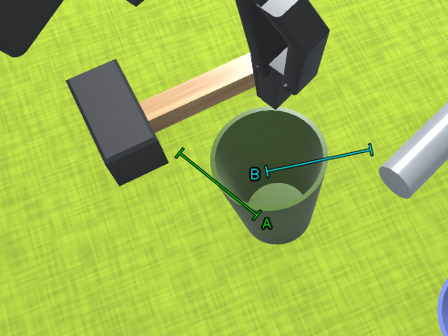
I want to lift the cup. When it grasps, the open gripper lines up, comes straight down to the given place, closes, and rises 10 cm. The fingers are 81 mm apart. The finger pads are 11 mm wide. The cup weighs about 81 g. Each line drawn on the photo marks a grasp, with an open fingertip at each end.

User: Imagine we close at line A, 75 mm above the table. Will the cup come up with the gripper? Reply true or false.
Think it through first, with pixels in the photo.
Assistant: Open fingertips: (179, 153) and (256, 215)
Way in: a finger hits the cup at (250, 203).
Answer: false
